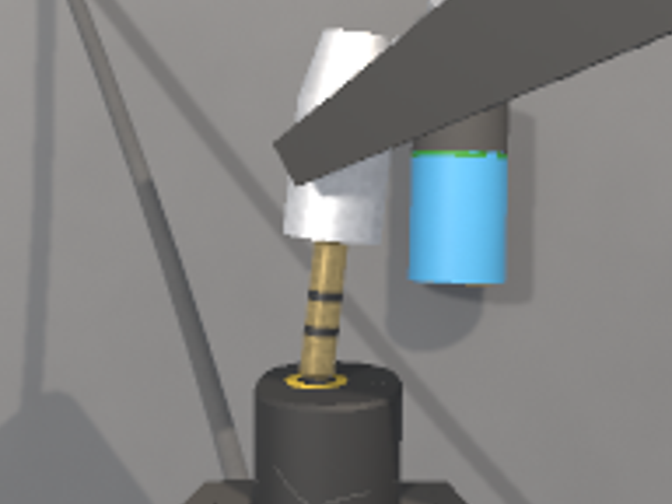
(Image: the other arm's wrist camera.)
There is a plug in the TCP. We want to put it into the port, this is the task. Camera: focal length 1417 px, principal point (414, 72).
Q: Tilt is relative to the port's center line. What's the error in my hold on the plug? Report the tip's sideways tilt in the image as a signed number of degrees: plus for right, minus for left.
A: -6°

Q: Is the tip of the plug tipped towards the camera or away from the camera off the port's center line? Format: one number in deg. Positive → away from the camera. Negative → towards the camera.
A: -6
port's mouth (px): (316, 380)
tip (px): (316, 377)
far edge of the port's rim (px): (316, 375)
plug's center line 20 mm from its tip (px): (338, 179)
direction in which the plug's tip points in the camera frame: [-0.11, 0.99, -0.06]
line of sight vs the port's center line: 75 degrees

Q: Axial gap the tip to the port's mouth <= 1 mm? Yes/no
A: yes
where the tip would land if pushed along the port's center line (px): (316, 380)
